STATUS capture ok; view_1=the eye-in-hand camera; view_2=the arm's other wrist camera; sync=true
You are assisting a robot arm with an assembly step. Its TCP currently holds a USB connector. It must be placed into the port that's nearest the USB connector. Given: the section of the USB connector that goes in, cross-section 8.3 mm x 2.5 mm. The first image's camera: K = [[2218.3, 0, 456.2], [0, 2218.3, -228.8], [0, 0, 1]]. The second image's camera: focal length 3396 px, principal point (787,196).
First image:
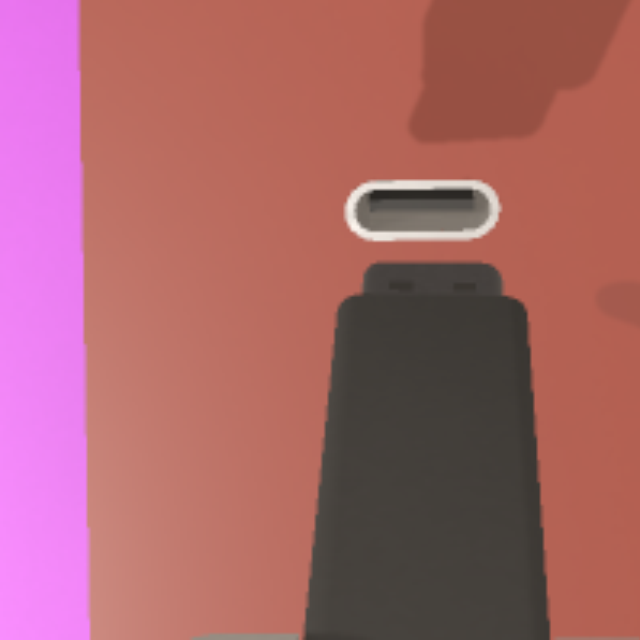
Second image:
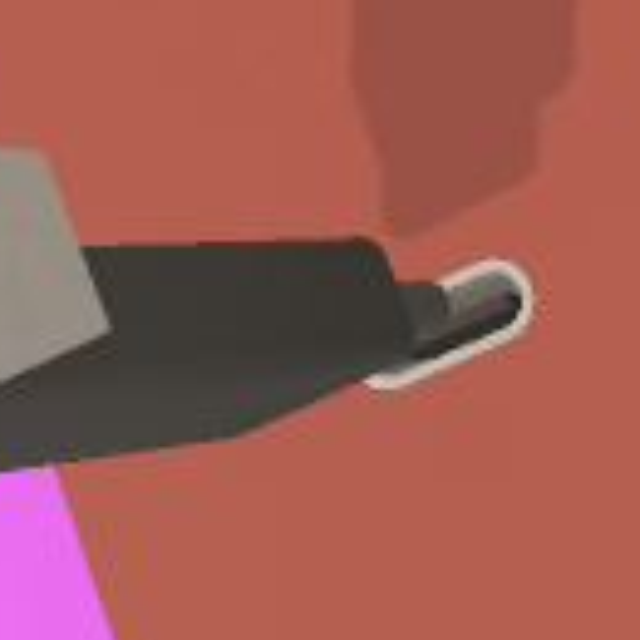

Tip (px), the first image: (432,279)
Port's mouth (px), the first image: (422,209)
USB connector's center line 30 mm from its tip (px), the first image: (427,581)
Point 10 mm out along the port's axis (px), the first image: (433,275)
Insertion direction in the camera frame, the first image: [-0.08, -0.19, 0.98]
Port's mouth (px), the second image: (440,324)
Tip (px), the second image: (373,331)
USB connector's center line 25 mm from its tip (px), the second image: (86,358)
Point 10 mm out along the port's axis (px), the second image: (357,315)
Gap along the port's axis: 9 mm
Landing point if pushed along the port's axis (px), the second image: (447,338)
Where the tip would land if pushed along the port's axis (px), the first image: (423,221)

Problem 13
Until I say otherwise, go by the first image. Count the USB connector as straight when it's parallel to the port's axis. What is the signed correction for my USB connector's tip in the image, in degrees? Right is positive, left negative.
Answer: -5°

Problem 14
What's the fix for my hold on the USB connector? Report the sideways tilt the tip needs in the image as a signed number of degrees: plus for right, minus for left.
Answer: -5°

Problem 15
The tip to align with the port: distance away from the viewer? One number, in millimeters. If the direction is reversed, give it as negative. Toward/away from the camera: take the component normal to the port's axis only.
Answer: -1

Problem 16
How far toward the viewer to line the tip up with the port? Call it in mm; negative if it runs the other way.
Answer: 1

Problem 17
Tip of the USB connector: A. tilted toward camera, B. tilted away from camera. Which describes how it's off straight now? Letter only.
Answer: A

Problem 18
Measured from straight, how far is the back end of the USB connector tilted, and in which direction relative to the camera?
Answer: 2°, away from the camera

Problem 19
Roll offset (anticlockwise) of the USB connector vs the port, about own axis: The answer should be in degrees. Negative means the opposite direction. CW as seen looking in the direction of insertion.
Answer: 0

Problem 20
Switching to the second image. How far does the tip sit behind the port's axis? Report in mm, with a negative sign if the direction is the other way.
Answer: 0

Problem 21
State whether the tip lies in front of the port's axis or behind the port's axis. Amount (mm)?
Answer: 0 mm
